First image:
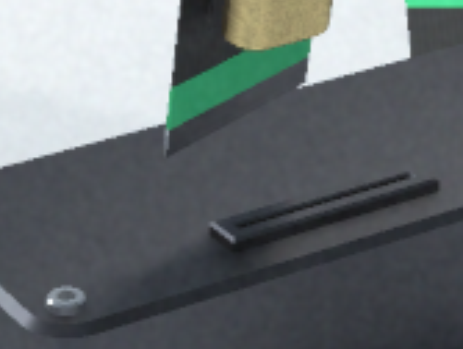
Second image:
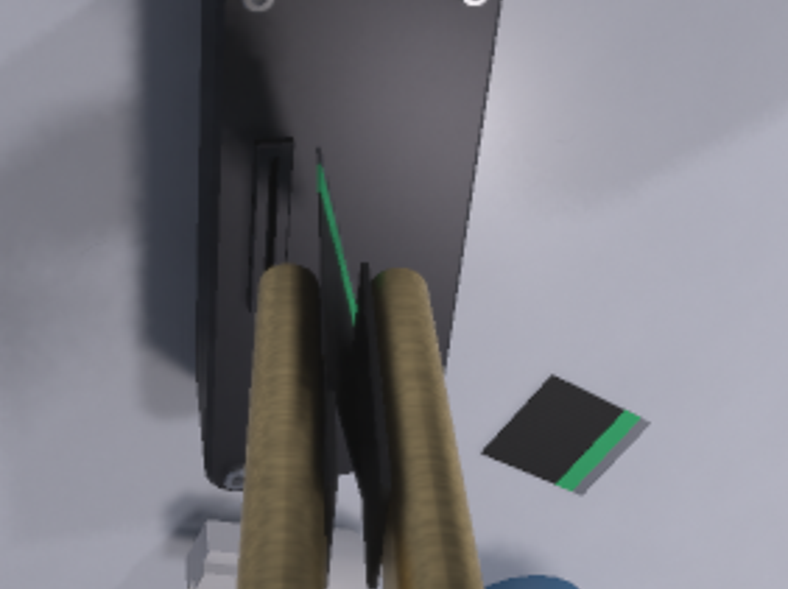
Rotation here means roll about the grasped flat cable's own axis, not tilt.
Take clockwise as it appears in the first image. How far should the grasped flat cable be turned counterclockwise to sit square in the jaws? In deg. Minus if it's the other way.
-15.6

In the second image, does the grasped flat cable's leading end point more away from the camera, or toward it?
away

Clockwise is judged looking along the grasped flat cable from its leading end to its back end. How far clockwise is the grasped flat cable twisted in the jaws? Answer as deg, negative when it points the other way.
15.6
